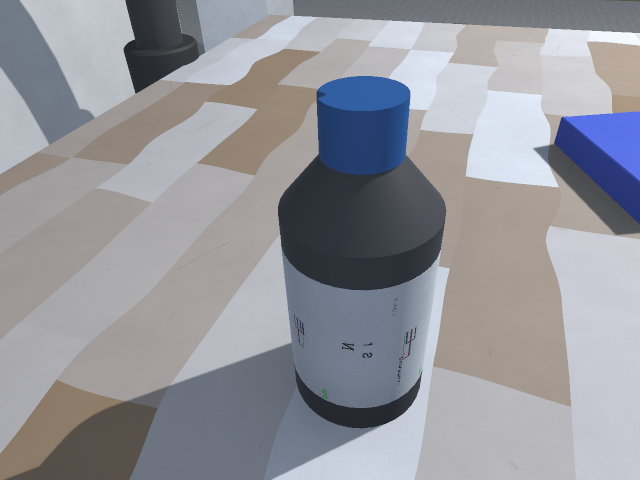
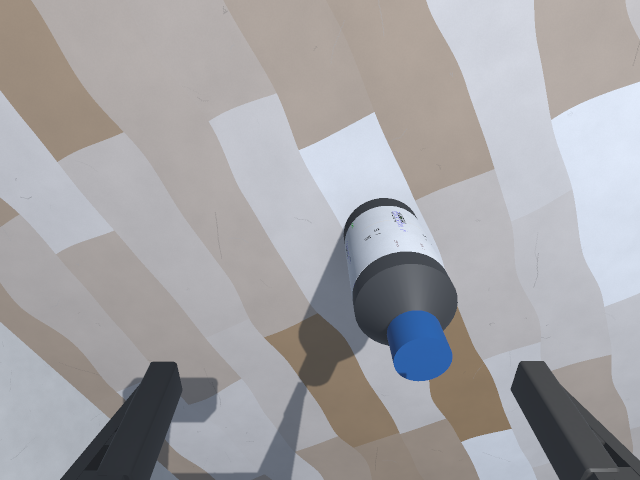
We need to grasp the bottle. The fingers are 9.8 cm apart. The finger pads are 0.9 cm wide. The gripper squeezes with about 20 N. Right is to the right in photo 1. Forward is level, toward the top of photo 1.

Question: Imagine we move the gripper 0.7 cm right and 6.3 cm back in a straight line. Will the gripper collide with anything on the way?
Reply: No.
